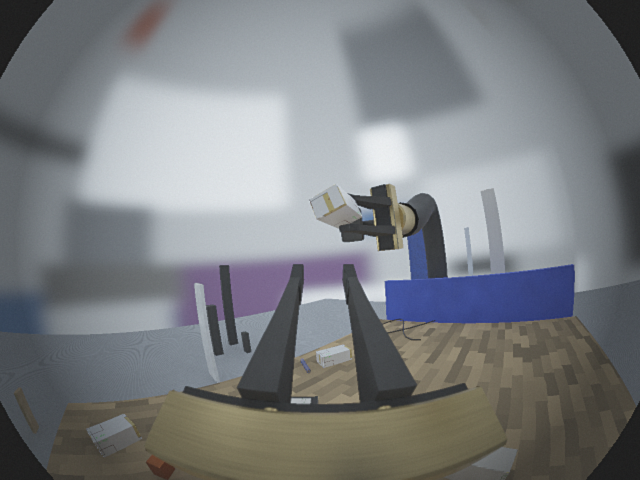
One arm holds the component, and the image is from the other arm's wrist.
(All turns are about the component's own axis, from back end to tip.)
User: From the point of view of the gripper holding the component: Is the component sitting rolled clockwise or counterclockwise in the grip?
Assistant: Clockwise
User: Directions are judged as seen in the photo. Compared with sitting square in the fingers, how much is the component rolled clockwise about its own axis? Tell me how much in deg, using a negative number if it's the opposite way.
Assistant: -19
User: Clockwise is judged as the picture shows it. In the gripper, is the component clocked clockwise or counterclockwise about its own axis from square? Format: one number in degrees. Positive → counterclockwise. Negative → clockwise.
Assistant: 19
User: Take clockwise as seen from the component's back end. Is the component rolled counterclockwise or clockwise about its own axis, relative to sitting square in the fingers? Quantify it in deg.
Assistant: Clockwise, 19°
